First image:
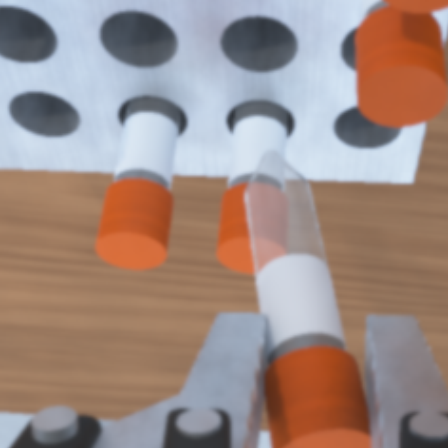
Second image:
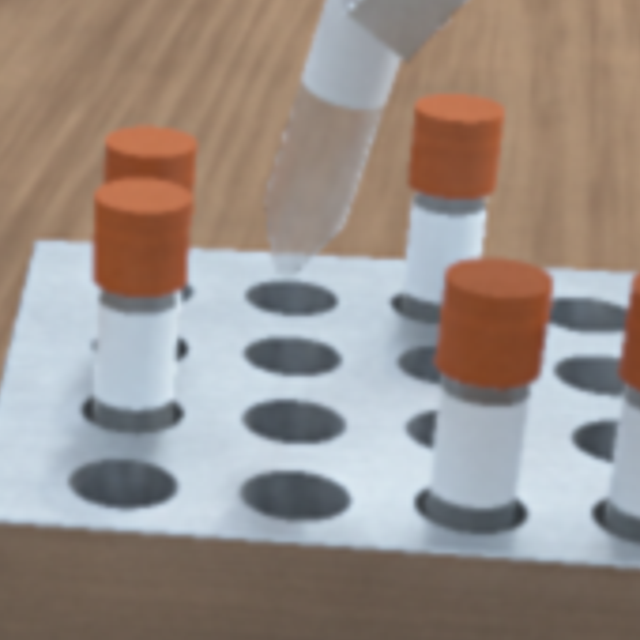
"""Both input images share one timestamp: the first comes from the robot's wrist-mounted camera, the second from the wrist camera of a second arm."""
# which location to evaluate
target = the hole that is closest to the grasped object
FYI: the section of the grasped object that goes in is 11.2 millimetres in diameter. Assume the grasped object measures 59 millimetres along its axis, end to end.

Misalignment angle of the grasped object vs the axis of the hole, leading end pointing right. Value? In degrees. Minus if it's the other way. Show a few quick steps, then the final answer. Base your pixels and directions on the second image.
Leading end at [284, 271]
30 mm back along its center line: [346, 81]
If it were straight, that would be at [301, 61]
The difference has a component of 46.2 px right
At about 7.74 px/mm, that's 46.2 / 7.74 = 6.0 mm
Its rear end leans asin(6.0 / 30) = 12° that way, so its leading end points left
Final answer: -12

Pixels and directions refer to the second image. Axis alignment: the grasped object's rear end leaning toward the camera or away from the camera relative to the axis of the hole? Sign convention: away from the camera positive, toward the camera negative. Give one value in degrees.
-9

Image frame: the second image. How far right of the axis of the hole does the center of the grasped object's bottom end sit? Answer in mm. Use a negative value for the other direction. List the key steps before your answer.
Leading end at [284, 271], hole at [293, 421]
Gap along the axis ≈ 24.3 mm
Pushed straight in, it lands at [271, 430]
Its miss has a component of 21.4 px left
Scale that way ≈ 7.11 px/mm
Offset = 21.4 / 7.11 = 3.0 mm
Final answer: -3.0

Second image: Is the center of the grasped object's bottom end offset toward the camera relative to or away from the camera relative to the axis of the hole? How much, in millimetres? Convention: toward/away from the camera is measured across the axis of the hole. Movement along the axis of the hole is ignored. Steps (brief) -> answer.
The second image: leading end at [284, 271], hole at [293, 421]
The first image: leading end at [270, 155], hole at [259, 45]
Let g be the gap along the axis, d the offset away from the second image's camera, and s the offset to the right in the second image
s ≈ -3.0 mm
In the second image it looks 20.5 mm out along the axis: 0.9 g + 0.43 d = 20.5
In the first image it looks 3.4 mm across the axis (right is positive): -1.0 d - 0.03 s = 3.4
Solving: g = 24.4 mm, d = -3.3 mm
Final answer: Toward, 3.3 mm
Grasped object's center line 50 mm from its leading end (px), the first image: [314, 395]
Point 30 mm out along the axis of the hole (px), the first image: [250, 170]
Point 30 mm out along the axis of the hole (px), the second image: [310, 225]
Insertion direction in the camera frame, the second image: [0.00, 0.90, 0.43]
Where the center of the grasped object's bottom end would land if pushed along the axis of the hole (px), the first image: [276, 57]
